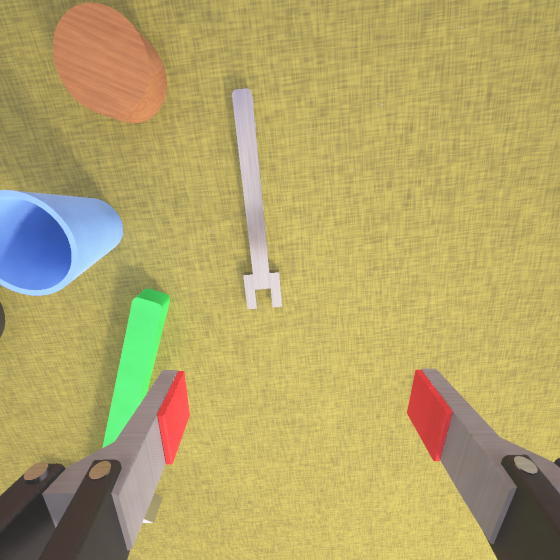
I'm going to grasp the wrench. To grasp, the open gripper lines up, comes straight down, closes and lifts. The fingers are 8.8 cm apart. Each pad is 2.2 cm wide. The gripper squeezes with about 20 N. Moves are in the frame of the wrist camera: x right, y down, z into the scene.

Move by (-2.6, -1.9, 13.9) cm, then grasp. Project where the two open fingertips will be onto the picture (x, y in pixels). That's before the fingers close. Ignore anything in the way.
(209, 309) and (309, 309)

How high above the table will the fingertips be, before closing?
0.5 cm

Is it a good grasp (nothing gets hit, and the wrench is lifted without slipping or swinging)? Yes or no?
Yes
